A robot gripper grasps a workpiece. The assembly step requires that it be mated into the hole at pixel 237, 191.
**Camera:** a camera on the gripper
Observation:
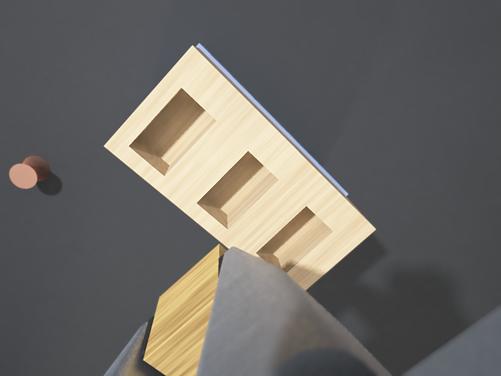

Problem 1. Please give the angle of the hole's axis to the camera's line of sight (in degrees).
20°
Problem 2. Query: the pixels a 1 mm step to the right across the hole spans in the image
2.5
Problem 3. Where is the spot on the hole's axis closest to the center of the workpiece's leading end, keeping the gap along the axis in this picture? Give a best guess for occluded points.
(241, 224)
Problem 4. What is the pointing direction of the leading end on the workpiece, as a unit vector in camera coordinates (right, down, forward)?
[-0.08, -0.34, 0.94]
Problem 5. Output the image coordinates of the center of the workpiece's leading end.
(206, 284)
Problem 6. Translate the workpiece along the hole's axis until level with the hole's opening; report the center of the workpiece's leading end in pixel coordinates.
(209, 242)
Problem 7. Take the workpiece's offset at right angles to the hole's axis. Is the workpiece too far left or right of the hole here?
left
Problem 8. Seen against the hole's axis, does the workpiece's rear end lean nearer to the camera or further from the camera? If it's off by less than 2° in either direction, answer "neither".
neither
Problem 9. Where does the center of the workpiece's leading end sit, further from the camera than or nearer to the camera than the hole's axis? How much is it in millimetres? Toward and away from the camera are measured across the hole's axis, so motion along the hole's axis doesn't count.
Further, 22.5 mm
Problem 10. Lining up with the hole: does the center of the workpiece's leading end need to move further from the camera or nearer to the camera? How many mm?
Nearer, 22.5 mm
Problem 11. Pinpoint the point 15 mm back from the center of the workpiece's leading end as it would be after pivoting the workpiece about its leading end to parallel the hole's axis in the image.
(204, 314)
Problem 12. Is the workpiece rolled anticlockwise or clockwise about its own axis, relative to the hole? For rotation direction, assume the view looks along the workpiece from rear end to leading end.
Clockwise
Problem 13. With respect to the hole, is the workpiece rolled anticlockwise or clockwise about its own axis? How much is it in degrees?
Clockwise, 2°
